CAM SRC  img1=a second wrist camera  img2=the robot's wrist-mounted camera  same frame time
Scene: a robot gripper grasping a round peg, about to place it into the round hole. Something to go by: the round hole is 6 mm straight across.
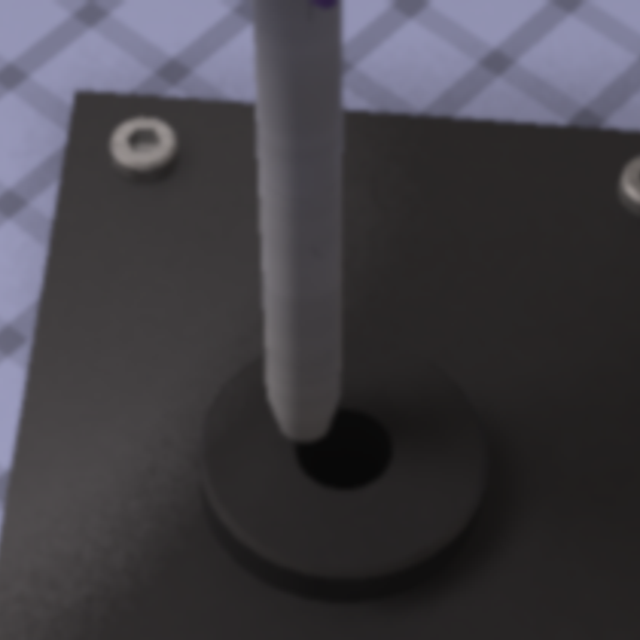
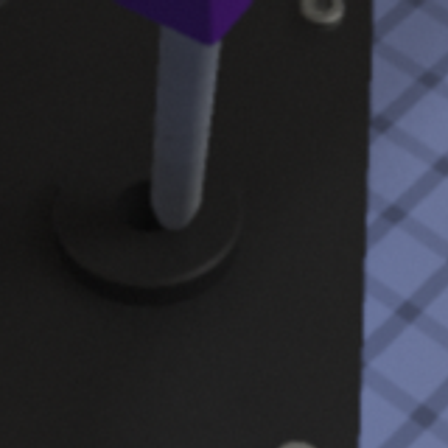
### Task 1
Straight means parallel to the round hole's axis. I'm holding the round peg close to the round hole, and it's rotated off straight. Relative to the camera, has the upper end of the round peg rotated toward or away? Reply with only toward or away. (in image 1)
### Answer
away

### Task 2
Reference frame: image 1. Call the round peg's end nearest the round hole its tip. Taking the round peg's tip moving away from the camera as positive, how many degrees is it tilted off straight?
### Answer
-10°

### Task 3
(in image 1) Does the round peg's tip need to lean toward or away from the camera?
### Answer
It needs to lean away from the camera.

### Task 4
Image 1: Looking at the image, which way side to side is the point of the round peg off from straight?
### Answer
Right

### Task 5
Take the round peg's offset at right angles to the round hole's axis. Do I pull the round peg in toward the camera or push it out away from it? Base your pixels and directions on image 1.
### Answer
Pull it in toward the camera, 1.4 mm.

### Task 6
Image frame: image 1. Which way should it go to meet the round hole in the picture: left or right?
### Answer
Right
